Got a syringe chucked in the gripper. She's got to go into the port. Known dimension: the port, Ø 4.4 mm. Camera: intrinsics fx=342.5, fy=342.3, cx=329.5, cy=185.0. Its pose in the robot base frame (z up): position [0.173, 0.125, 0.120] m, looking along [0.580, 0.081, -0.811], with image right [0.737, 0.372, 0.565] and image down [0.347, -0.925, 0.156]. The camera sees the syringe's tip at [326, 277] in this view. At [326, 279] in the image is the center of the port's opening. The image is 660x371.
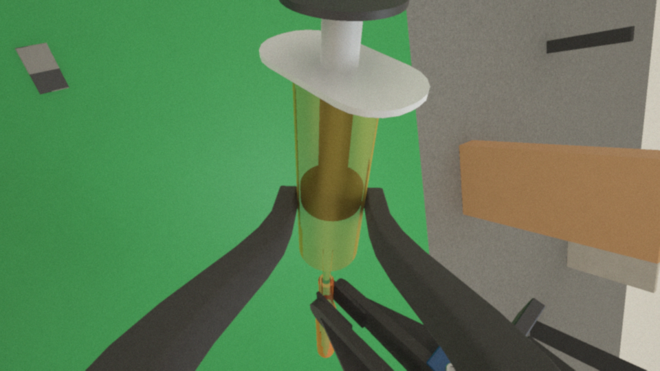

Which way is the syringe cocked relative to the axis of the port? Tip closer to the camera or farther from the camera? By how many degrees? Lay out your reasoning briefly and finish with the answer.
If it were straight, the syringe would be seen about 26° from end-on
It's seen about 30° from end-on
Its back end leans 30 - 26 = 4° farther from the camera, so its tip points closer to the camera
Answer: Closer, 4°

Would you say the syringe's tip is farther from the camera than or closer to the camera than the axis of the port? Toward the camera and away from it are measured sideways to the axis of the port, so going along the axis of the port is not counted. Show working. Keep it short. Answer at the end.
Tip at [326, 277], port at [326, 279]
Gap along the axis ≈ 13.8 mm
Pushed straight in, it lands at [326, 291]
Its miss has a component of 11.6 px closer to the camera
Scale that way ≈ 2.11 px/mm
Offset = 11.6 / 2.11 = 5.5 mm
Answer: Closer

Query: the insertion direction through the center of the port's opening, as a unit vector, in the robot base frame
[0.66, -0.55, -0.52]

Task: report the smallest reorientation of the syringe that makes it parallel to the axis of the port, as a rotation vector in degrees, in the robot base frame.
[3, 0, 4]

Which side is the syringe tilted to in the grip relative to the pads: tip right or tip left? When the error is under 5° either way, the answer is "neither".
neither

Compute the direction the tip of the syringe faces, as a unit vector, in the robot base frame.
[0.62, -0.62, -0.48]

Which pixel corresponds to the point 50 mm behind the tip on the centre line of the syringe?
[331, 193]

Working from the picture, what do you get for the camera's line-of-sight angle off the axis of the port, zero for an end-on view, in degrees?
26°

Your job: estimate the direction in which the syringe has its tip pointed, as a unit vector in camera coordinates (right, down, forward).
[-0.04, 0.71, 0.70]

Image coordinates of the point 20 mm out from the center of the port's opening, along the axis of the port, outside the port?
[326, 257]

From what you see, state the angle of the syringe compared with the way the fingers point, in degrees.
70°
